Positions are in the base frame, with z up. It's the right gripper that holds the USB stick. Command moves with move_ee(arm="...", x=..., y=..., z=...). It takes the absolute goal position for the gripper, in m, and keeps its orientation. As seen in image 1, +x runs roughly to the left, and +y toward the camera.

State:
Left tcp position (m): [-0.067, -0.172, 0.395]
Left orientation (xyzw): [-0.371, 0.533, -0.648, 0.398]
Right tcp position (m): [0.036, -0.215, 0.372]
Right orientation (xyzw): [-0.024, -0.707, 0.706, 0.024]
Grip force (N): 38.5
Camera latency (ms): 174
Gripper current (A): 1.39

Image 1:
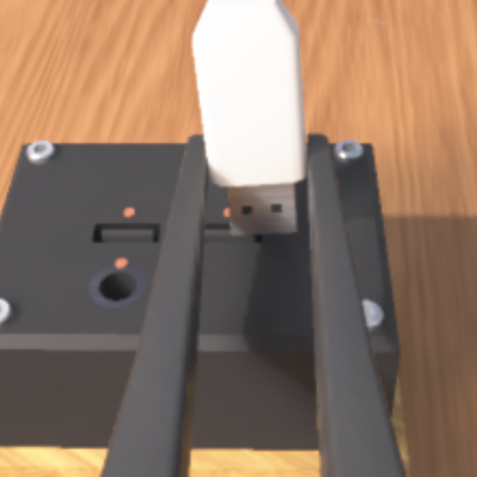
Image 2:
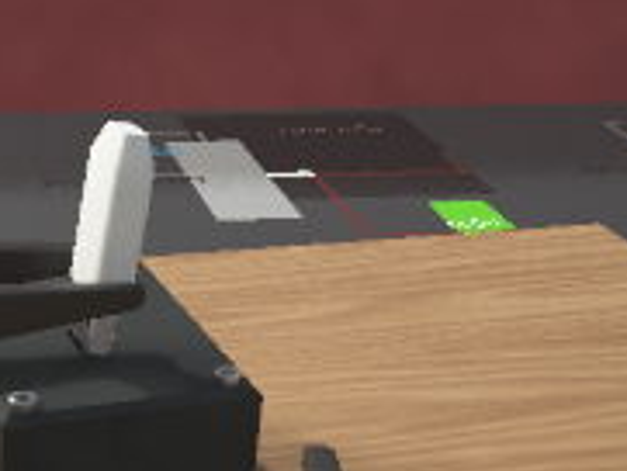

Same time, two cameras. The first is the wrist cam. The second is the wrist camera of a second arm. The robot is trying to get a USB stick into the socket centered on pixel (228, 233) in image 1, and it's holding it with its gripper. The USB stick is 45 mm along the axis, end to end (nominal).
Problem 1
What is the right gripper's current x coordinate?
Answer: 0.036 m
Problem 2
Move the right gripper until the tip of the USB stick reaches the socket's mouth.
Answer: move_ee(arm="right", x=0.043, y=-0.217, z=0.369)
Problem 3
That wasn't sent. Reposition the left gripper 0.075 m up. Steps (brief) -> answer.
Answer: Now at [-0.067, -0.172, 0.395]
Move by [0.000, 0.000, 0.075]
x: -0.067 + 0.000 = -0.067
y: -0.172 + 0.000 = -0.172
z: 0.395 + 0.075 = 0.470
Final answer: move_ee(arm="left", x=-0.067, y=-0.172, z=0.470)
